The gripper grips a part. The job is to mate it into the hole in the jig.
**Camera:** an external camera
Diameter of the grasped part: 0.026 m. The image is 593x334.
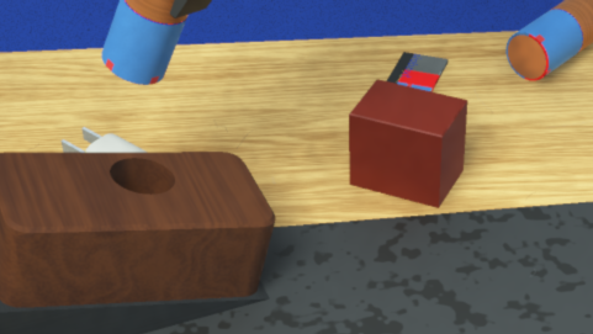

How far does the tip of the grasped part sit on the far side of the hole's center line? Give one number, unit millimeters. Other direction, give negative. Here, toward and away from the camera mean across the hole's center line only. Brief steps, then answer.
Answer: Tip at (133, 64), hole at (142, 175)
Gap along the axis ≈ 42.2 mm
Pushed straight in, it lands at (118, 155)
Its miss has a component of 16.0 px further from the camera
Scale that way ≈ 1.28 px/mm
Offset = 16.0 / 1.28 = 12.5 mm
So: 12.5
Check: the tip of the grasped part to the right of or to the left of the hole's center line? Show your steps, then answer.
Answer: Tip at (133, 64), hole at (142, 175)
Gap along the axis ≈ 42.2 mm
Pushed straight in, it lands at (118, 155)
Its miss has a component of 27.4 px to the left
Scale that way ≈ 2.46 px/mm
Offset = 27.4 / 2.46 = 11.1 mm
So: Left
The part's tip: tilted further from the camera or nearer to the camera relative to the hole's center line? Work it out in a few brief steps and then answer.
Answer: If it were straight, the part would be seen about 63° from end-on
It's seen about 57° from end-on
Its tail end leans 63 - 57 = 6° nearer to the camera, so its tip points further from the camera
So: Further
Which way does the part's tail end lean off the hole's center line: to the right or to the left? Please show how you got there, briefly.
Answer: Tip at (133, 64)
20 mm back along its center line: (148, 22)
If it were straight, that would be at (140, 17)
The difference has a component of 8.5 px to the right
At about 2.63 px/mm, that's 8.5 / 2.63 = 3.2 mm
Its tail end leans asin(3.2 / 20) = 9° that way, so its tip points to the left
So: Right
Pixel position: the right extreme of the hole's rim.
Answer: (174, 181)
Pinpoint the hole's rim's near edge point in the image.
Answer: (139, 193)
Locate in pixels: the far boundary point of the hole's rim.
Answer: (145, 159)
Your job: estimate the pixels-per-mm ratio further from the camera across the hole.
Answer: 1.3
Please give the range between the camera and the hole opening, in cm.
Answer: 53.8 cm
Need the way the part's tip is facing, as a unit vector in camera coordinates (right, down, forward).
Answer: [-0.37, 0.66, 0.66]
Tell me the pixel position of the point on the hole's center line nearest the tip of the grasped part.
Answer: (158, 84)
